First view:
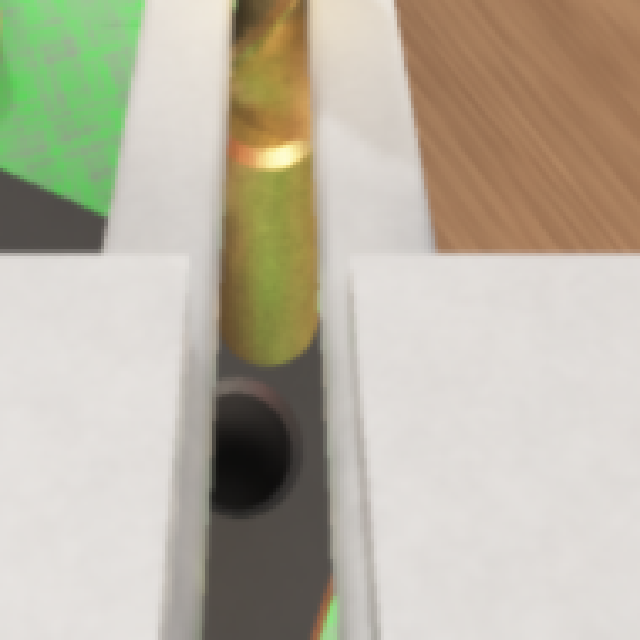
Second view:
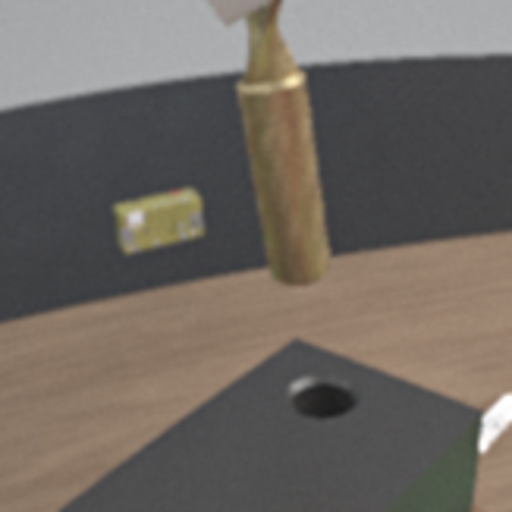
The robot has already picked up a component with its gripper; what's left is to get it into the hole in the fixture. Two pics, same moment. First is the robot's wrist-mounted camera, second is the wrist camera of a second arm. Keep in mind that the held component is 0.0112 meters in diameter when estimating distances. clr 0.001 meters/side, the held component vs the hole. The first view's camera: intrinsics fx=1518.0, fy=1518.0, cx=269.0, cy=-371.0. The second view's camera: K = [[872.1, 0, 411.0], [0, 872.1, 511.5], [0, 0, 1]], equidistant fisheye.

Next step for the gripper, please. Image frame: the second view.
Tilt the component's top 6.5° right and 4.8° away from the camera, pivoting on its bottom. Move the component 4 mm right and 1 mm toward the camera. Then guide it straight in.
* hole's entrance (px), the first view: (239, 446)
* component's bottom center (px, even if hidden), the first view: (267, 319)
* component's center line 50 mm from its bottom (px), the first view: (266, 44)
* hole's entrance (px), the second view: (322, 396)
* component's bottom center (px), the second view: (300, 273)
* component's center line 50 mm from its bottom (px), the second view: (262, 20)
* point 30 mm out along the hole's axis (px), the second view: (321, 265)
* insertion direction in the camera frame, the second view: [-0.05, 0.74, 0.68]
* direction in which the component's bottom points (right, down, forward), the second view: [0.06, 0.67, 0.74]
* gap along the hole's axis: 28 mm
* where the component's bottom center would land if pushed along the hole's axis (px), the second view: (304, 392)
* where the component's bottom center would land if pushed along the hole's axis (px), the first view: (242, 410)
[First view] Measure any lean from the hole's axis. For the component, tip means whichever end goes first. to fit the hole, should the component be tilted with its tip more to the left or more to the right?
left
